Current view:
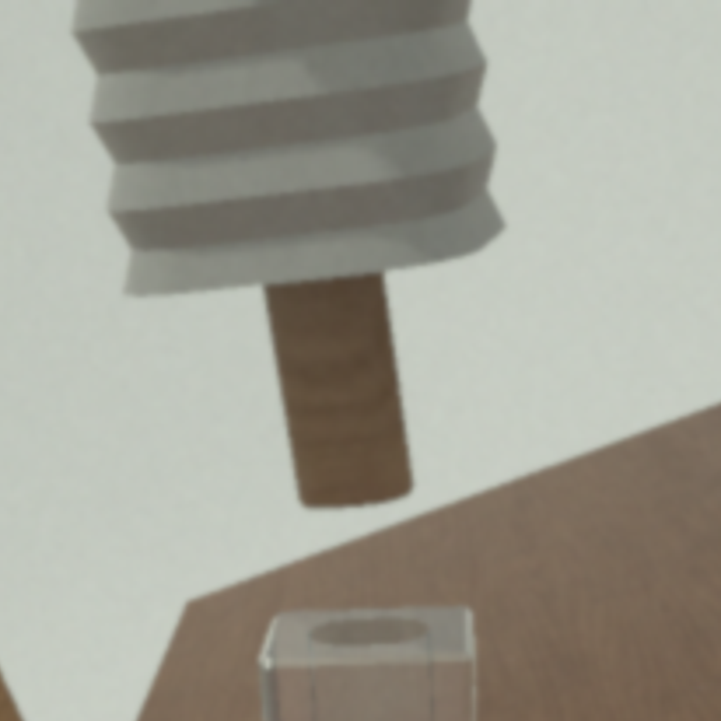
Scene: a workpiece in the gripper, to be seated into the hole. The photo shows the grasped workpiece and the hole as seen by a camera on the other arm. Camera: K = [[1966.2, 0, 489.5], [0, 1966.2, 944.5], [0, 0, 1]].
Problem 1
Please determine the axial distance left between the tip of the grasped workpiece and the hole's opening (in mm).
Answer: 8.3 mm

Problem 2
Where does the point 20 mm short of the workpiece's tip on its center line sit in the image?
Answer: [301, 139]

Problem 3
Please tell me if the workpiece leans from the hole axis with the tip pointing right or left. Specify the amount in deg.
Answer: right, 5°

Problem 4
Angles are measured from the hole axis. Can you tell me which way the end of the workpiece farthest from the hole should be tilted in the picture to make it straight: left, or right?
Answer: Right

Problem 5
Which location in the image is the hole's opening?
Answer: [368, 631]

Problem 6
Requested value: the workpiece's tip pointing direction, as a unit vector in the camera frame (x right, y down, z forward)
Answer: [0.12, 0.89, 0.44]

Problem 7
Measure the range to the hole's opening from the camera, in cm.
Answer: 12.3 cm

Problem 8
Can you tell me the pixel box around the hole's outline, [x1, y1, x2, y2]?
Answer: [308, 618, 429, 645]

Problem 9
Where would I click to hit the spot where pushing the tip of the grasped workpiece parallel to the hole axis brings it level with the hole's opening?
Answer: [365, 632]

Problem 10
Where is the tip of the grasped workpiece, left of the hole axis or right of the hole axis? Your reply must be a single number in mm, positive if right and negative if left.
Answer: -0.2

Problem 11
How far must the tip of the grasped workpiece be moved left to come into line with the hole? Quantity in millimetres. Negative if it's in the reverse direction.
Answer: -0.2

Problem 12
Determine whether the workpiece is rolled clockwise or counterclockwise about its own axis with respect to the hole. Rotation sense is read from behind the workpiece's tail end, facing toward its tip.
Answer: clockwise

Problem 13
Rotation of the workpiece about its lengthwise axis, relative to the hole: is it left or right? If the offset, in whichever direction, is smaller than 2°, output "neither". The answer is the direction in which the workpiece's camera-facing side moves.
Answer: left

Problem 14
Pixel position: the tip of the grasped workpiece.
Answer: [357, 497]

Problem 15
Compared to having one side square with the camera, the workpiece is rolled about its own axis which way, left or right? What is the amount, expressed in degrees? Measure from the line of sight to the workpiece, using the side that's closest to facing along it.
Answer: left, 15°

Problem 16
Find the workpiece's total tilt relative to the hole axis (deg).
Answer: 5°
